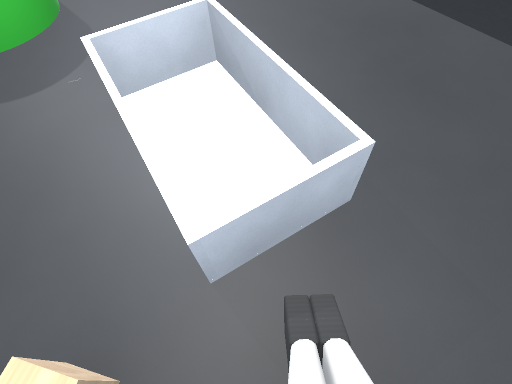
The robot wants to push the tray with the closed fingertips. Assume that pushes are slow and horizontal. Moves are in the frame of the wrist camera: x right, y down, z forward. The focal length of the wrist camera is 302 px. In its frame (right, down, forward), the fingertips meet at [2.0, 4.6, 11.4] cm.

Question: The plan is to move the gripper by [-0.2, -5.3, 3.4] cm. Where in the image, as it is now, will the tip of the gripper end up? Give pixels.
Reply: [291, 178]

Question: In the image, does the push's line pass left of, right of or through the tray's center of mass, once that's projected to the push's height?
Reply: Right of it

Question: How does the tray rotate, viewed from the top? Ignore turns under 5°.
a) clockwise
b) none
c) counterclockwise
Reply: c

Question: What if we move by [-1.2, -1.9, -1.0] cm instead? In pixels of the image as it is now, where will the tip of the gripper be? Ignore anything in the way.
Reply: [279, 271]

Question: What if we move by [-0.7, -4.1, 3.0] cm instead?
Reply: [283, 201]

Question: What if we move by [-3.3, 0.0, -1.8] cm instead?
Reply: [214, 336]

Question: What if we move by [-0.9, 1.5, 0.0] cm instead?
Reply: [285, 352]
